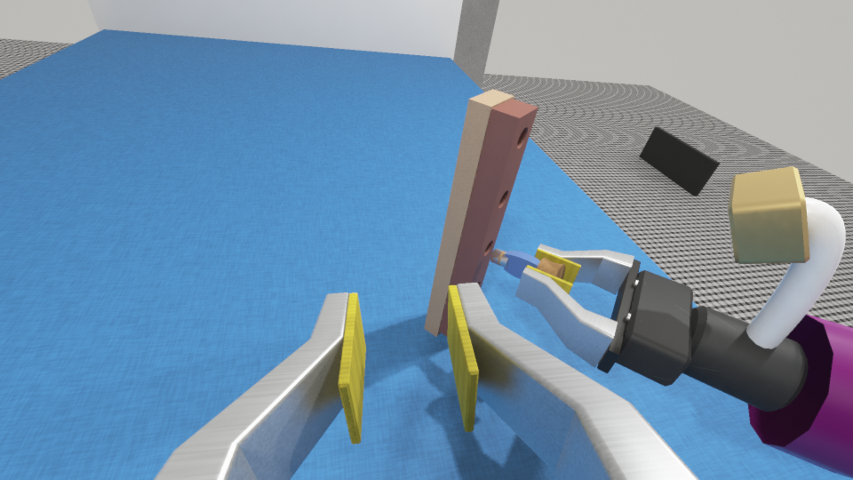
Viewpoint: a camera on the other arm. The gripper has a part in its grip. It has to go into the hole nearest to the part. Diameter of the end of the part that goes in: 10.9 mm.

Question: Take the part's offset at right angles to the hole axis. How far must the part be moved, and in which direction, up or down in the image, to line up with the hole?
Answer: 3 mm up

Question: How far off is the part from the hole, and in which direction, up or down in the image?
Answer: 3 mm down

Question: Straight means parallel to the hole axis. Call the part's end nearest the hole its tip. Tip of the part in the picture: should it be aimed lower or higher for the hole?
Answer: higher

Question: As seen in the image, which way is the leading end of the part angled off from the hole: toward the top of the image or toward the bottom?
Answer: bottom

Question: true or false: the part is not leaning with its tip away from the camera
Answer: false

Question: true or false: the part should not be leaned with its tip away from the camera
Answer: true
